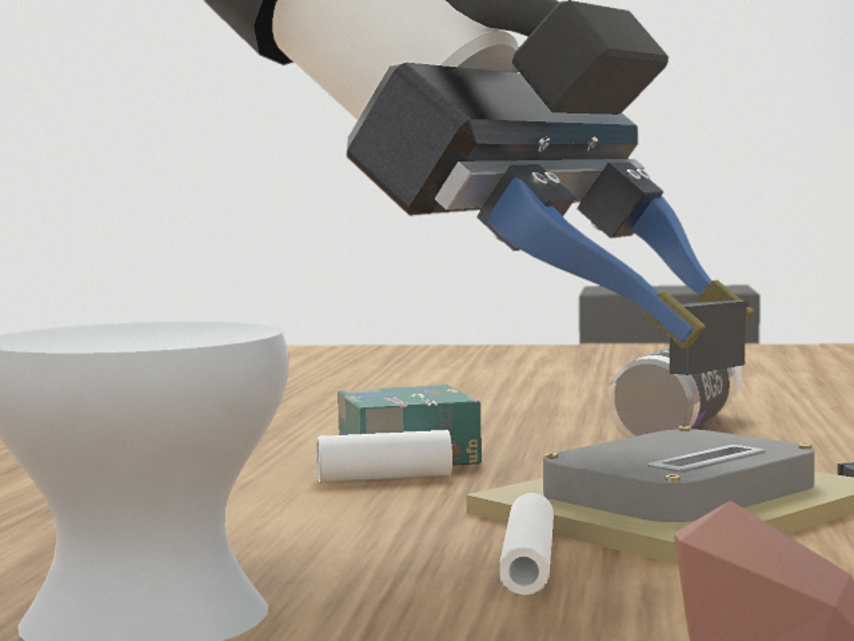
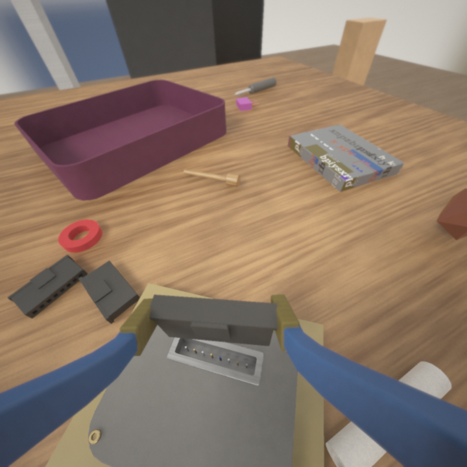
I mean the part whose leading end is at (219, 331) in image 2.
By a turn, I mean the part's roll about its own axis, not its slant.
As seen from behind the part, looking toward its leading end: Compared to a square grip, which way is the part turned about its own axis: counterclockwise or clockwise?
clockwise
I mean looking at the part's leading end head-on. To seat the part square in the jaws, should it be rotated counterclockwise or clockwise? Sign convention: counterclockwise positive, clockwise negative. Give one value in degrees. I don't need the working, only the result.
-7
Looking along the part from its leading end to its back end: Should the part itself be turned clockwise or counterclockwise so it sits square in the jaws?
clockwise
